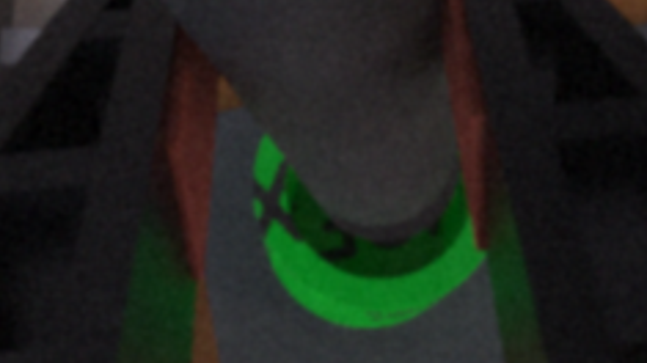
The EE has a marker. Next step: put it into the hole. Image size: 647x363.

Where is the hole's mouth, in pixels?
x=380, y=182
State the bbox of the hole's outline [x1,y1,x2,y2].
[285, 89, 474, 279]
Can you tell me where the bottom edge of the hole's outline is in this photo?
x=379, y=279
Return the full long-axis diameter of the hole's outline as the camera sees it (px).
190
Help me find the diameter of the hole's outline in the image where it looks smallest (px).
189
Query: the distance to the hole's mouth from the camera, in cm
16.2 cm
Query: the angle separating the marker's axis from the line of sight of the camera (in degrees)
12
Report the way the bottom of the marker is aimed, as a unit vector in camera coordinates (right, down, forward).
[0.04, 0.34, 0.94]
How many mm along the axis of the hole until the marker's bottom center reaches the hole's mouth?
Unclear from nearly end-on: about 3 to 20 mm. A look from the side would settle it.
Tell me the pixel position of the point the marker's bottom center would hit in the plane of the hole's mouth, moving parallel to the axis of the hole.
x=381, y=183
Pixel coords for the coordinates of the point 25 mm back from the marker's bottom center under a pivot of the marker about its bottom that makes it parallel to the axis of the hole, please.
x=399, y=126
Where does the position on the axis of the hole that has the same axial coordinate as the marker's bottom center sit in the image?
x=385, y=167
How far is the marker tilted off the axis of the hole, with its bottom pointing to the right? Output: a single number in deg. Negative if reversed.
+8
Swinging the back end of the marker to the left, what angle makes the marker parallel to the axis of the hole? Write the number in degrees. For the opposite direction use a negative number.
-8
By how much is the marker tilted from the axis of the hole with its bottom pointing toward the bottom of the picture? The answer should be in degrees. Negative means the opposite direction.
+1
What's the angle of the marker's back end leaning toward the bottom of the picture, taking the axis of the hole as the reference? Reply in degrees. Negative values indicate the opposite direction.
-1
